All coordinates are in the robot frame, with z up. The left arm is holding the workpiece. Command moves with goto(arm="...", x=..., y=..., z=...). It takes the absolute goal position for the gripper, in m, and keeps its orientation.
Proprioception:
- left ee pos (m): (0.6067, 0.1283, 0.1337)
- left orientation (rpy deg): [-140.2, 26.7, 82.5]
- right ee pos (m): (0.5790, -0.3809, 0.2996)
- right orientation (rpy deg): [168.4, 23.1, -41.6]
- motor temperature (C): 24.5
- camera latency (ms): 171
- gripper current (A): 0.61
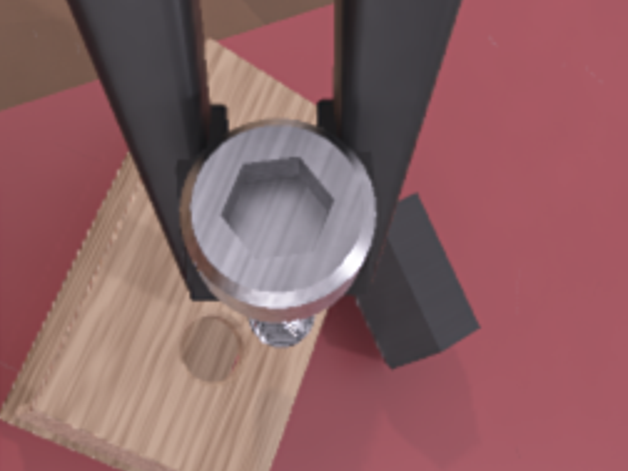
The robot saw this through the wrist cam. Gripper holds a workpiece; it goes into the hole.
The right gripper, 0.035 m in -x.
goto(arm="right", x=0.5440, y=-0.3809, z=0.2996)
